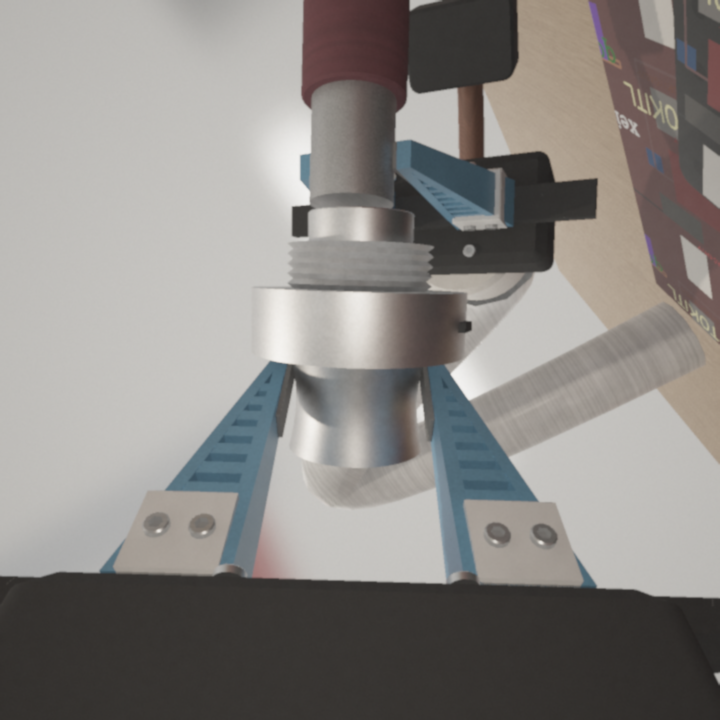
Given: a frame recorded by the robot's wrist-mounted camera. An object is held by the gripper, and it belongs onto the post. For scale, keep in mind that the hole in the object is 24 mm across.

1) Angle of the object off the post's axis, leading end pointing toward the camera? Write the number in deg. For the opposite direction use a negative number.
7
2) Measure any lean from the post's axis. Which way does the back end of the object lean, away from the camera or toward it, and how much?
Away from the camera, 7 degrees.
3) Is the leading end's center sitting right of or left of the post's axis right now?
right
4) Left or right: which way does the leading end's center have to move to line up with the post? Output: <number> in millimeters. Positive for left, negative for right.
3
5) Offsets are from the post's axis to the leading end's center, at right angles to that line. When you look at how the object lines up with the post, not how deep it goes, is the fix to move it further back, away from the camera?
Yes
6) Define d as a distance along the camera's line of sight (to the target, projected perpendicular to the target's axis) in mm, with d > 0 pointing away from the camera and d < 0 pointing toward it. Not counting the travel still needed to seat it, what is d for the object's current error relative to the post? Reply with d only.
-8
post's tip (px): [351, 204]
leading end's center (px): [361, 213]
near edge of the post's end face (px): [351, 192]
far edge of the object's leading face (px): [360, 219]
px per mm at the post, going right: 3.6
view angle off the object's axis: 83°
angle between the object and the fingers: 64°
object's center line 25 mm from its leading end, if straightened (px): [358, 307]
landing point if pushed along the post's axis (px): [361, 197]
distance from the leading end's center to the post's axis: 8 mm
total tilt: 7°
